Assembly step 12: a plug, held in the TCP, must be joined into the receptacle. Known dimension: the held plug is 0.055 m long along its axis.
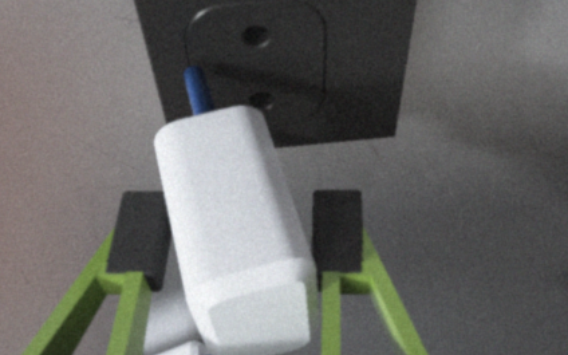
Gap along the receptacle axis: 3.1 mm
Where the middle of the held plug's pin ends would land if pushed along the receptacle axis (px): (201, 93)
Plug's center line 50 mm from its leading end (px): (255, 300)

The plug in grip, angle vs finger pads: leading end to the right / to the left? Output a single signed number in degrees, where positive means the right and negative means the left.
-17.7

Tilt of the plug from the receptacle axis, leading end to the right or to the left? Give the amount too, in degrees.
Left, 9.4°

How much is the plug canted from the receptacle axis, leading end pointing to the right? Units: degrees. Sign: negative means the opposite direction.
-9.4

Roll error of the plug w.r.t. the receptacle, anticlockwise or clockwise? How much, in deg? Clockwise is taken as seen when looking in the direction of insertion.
Anticlockwise, 2.3°

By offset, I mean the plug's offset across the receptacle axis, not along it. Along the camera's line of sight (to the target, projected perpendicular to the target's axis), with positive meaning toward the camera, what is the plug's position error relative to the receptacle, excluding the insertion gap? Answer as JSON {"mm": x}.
{"mm": -5.8}
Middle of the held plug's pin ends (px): (201, 103)
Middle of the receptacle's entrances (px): (259, 70)
